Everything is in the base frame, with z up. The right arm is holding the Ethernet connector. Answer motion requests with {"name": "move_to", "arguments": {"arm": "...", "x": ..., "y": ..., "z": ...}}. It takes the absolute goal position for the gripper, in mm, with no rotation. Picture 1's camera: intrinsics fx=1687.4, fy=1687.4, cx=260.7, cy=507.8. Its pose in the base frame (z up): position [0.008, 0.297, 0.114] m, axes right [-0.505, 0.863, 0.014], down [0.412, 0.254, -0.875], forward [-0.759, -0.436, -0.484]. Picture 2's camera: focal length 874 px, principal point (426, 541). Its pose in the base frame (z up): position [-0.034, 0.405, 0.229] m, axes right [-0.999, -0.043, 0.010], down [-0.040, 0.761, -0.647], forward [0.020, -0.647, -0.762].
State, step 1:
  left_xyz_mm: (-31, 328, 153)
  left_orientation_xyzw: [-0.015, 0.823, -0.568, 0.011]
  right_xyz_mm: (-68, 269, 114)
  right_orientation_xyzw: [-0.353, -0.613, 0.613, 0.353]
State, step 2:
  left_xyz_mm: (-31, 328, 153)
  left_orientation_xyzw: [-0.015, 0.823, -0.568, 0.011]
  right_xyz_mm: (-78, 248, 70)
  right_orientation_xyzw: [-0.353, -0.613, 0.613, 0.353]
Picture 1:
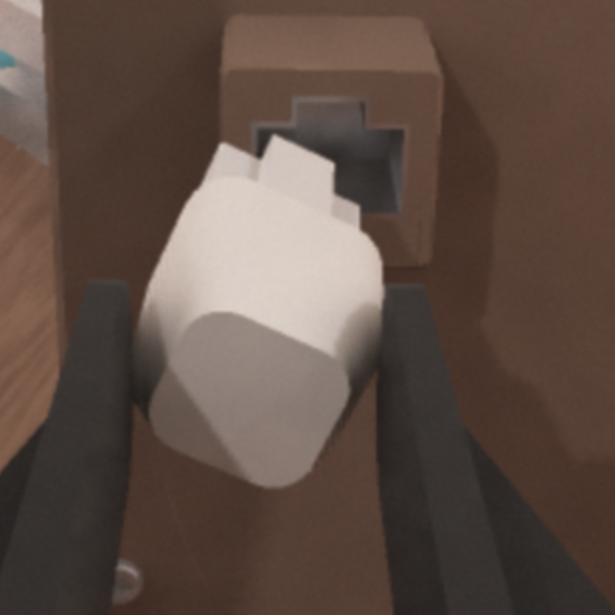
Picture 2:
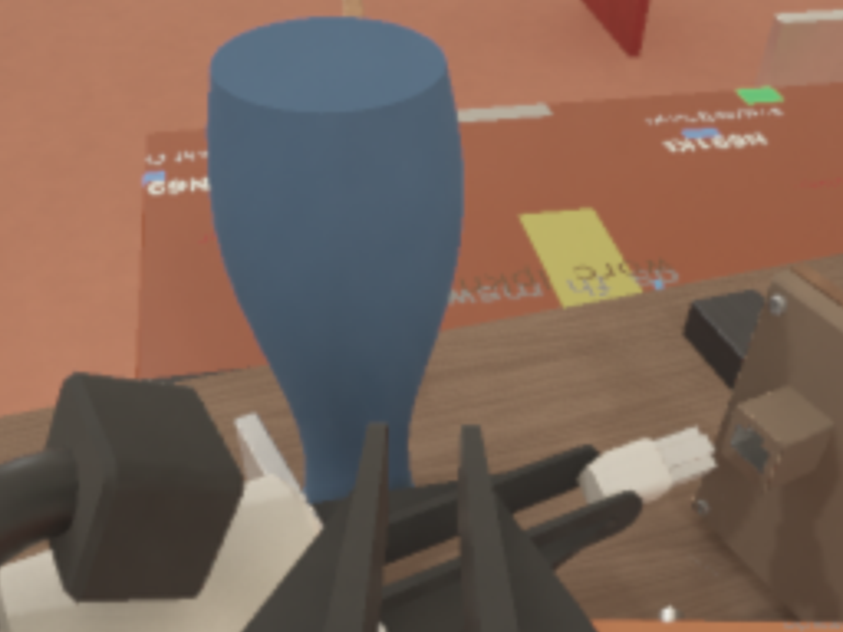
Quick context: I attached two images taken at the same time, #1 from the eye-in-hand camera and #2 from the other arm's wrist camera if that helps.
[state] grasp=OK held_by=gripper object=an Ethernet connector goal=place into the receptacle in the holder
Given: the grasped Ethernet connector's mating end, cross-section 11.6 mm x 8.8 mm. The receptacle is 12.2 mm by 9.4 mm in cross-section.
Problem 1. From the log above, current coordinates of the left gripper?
(-31, 328, 153)
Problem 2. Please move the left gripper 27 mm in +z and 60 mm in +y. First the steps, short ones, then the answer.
Now at (-31, 328, 153)
Move by (0, 60, 27)
x: -31 + 0 = -31
y: 328 + 60 = 388
z: 153 + 27 = 180
Final answer: {"name": "move_to", "arguments": {"arm": "left", "x": -31, "y": 388, "z": 180}}
